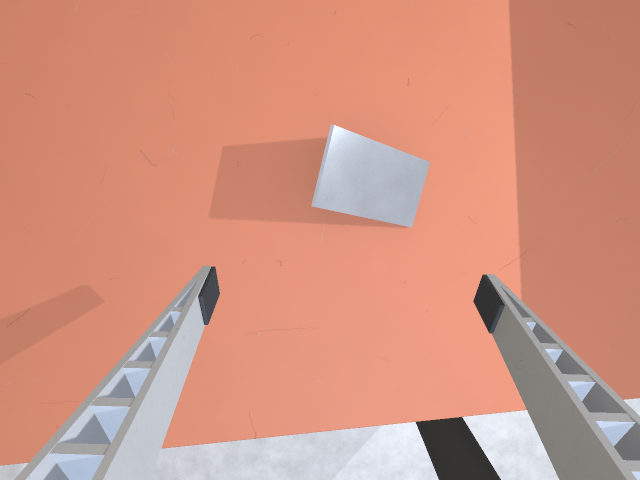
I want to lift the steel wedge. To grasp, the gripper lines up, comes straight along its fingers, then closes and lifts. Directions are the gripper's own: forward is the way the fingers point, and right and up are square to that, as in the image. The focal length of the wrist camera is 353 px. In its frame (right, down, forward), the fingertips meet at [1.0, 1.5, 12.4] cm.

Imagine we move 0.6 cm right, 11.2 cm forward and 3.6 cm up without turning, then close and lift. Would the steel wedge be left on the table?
Yes
